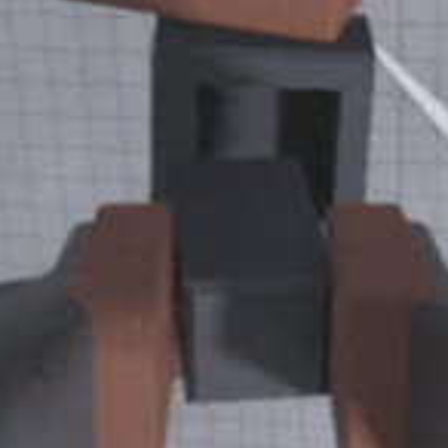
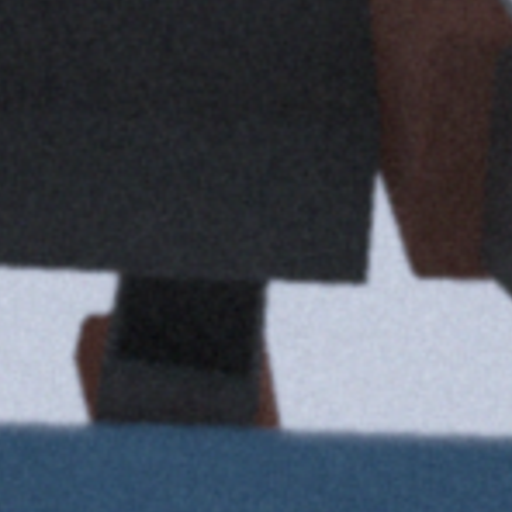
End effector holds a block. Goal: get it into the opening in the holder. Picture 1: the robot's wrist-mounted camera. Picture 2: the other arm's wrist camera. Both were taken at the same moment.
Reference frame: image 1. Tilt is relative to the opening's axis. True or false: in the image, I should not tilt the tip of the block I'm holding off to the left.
True
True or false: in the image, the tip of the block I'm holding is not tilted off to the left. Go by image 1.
False
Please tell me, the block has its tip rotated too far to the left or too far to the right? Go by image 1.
Too far to the left.
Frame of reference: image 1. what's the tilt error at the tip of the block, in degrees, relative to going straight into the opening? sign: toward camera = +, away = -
+5.8°
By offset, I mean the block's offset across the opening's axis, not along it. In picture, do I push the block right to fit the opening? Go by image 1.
Yes
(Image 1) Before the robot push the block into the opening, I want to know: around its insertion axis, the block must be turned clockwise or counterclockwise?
Clockwise
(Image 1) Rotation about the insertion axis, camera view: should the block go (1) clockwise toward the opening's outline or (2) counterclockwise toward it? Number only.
1
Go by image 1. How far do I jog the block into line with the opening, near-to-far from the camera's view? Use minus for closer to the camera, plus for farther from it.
-2 mm
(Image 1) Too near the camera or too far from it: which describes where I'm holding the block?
Too far from it.
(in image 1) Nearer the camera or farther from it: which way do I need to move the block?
Nearer the camera.
